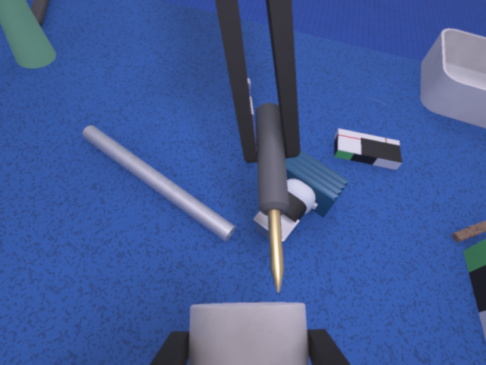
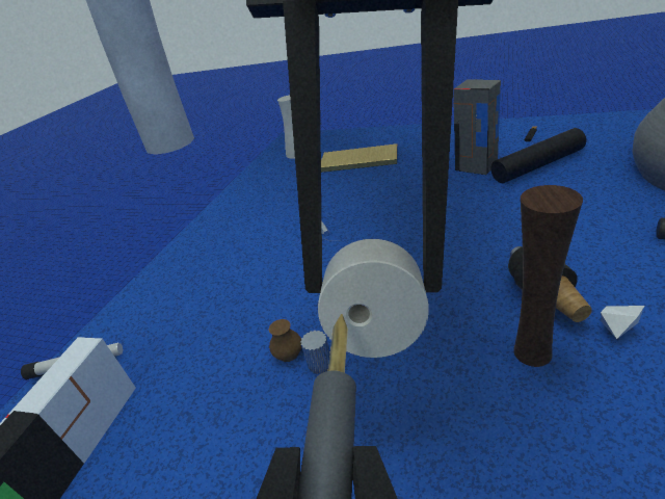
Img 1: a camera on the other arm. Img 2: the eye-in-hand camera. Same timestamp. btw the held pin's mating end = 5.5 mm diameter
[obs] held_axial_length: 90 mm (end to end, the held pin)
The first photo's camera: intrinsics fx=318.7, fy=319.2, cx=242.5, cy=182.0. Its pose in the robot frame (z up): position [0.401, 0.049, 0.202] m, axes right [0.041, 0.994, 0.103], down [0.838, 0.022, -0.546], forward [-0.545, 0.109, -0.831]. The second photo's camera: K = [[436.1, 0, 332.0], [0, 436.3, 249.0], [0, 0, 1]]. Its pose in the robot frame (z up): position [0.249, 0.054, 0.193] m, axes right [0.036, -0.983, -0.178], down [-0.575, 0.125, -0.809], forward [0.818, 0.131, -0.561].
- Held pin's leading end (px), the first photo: x=278, y=292
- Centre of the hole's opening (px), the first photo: x=261, y=303
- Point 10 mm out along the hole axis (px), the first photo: x=260, y=276
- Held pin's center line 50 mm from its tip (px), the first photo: x=272, y=177
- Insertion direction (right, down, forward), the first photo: [0.02, 0.94, -0.33]
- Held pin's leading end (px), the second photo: x=341, y=314
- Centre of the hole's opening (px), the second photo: x=359, y=315
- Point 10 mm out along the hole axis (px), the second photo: x=358, y=328
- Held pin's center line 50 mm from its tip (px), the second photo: x=330, y=428
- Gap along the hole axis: 4 mm
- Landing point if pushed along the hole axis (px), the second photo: x=342, y=309
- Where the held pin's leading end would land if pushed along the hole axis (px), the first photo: x=278, y=303
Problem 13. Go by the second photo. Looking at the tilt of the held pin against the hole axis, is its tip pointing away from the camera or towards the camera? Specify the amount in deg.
Towards, 9°
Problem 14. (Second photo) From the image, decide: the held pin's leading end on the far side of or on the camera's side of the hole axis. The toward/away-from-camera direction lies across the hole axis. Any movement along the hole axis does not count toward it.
Camera's side
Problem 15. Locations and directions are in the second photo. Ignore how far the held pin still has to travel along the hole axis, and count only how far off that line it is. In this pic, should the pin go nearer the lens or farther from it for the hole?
Farther
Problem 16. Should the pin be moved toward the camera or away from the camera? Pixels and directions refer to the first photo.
away from the camera
